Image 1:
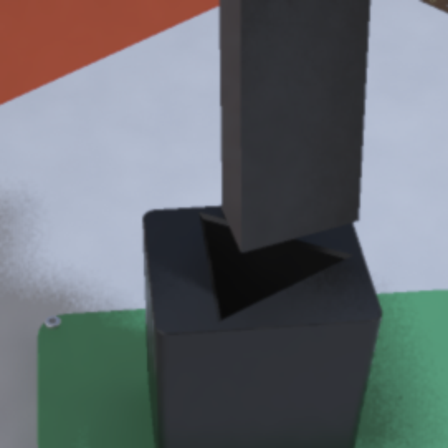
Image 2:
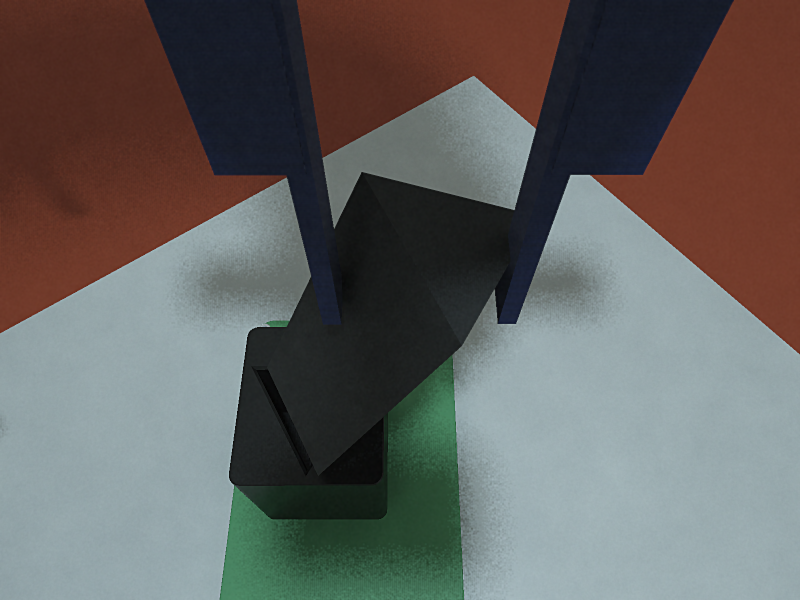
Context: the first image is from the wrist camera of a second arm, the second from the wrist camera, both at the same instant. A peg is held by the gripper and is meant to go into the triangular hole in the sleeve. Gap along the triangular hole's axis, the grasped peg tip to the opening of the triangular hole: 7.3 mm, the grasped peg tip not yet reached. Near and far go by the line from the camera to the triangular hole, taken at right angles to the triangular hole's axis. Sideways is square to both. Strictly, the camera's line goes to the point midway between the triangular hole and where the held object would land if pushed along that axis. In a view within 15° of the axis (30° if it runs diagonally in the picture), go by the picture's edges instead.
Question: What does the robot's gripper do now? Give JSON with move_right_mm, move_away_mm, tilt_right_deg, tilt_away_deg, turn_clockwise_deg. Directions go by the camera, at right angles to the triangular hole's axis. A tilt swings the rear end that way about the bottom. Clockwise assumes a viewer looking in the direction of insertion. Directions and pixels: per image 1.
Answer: {"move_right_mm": -3.8, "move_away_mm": -6.0, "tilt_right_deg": 4, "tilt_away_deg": -21, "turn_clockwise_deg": 0}
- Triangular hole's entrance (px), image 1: (256, 261)
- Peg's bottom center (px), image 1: (273, 226)
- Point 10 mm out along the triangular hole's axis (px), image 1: (258, 231)
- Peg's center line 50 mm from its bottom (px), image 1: (276, 23)
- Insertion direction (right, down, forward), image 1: [0.01, 0.64, 0.77]
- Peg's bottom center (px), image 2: (322, 407)
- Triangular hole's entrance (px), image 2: (311, 400)
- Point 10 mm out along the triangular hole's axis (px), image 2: (307, 390)
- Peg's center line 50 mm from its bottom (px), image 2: (368, 349)
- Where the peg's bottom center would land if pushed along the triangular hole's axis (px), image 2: (324, 414)
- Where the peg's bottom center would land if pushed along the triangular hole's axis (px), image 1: (271, 248)
